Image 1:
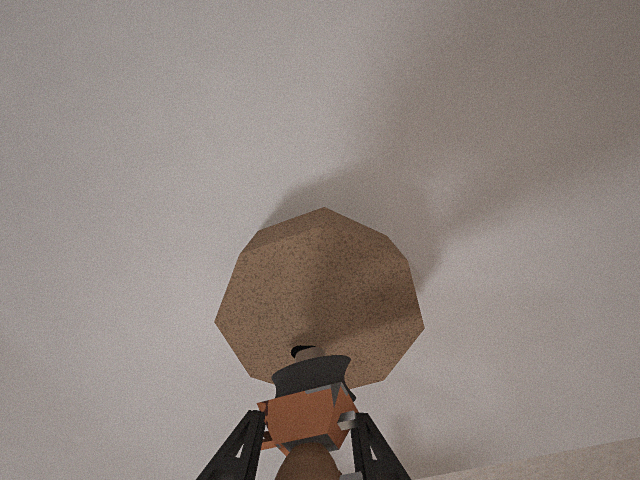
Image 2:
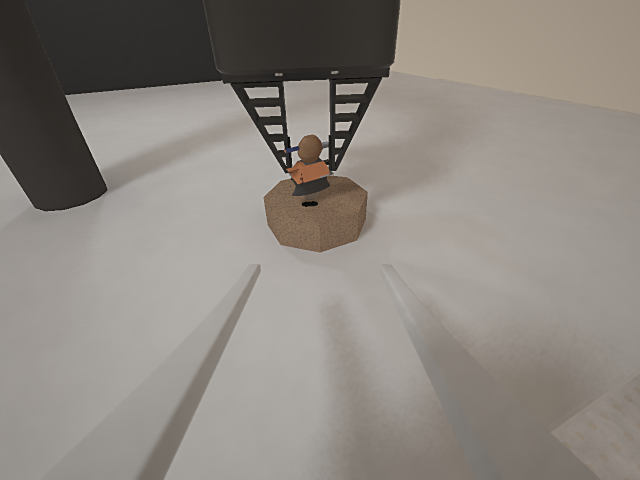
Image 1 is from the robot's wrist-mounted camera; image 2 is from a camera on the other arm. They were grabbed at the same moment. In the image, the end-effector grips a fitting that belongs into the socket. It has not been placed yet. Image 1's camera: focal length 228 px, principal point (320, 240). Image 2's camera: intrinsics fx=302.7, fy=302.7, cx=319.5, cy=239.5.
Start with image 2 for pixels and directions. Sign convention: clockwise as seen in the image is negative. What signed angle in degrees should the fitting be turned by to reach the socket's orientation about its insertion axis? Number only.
-24.2

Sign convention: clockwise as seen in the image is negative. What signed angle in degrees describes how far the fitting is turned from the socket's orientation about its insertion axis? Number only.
24.2

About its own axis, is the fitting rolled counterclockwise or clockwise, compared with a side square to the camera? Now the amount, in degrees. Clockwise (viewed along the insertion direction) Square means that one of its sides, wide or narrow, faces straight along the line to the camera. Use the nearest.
Unclear from this view: somewhere between 9.0 degrees counterclockwise and 38.0 degrees counterclockwise. I'd look again from closer, or from another side.

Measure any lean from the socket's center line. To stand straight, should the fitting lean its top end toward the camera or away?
away

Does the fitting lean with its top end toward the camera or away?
toward

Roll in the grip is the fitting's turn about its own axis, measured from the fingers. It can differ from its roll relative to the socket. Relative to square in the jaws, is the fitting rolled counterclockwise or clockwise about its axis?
Counterclockwise

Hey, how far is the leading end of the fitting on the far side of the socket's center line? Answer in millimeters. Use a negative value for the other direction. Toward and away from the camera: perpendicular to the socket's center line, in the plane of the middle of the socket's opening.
4

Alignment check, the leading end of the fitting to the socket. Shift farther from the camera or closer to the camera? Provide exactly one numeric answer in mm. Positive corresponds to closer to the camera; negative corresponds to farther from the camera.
4

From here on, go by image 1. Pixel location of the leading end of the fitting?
(310, 354)

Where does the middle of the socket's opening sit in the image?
(306, 352)

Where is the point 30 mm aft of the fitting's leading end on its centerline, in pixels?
(307, 439)

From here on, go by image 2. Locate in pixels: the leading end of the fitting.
(311, 196)

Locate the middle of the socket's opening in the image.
(309, 203)

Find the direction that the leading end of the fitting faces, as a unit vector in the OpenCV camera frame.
[0.02, 0.75, 0.66]

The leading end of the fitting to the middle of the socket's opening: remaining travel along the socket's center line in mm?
5 mm

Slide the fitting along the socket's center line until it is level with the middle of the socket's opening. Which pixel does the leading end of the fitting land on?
(312, 201)

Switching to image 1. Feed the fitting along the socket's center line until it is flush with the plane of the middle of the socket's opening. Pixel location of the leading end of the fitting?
(310, 346)

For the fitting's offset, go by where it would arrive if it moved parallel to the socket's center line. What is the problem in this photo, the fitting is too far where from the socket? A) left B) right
B

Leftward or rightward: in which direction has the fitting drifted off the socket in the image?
Rightward
